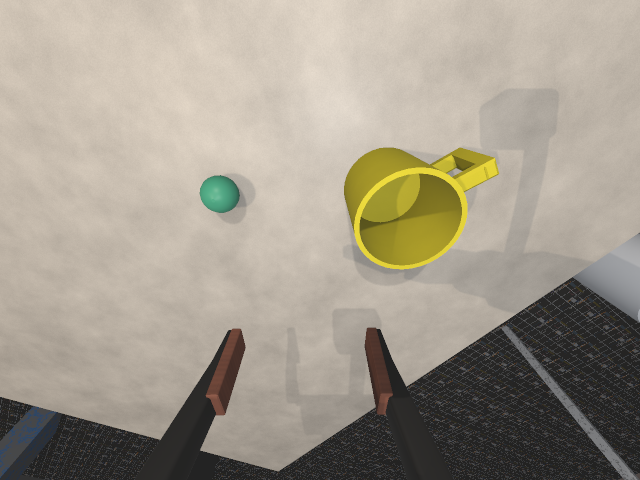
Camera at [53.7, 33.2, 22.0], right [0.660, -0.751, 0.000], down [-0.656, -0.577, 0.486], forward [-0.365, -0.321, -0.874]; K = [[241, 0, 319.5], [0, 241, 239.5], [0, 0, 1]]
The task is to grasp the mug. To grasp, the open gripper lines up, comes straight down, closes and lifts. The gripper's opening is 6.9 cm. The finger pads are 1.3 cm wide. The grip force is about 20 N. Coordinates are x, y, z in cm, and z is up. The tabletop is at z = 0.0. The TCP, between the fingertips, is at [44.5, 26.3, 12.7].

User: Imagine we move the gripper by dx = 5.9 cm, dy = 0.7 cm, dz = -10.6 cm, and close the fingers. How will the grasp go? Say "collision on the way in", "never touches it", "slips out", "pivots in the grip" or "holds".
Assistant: holds

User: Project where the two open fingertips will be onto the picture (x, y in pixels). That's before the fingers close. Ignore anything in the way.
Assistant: [308, 194] and [389, 193]

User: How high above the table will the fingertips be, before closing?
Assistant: 2.2 cm

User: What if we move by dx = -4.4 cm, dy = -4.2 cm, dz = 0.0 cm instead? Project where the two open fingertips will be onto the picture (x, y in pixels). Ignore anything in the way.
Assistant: [261, 397] and [361, 396]

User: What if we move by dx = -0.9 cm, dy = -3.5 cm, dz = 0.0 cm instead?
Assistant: [284, 370] and [393, 369]

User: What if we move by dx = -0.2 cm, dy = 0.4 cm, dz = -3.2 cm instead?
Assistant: [250, 297] and [351, 296]

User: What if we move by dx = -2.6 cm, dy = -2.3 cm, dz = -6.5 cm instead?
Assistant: [270, 301] and [349, 300]
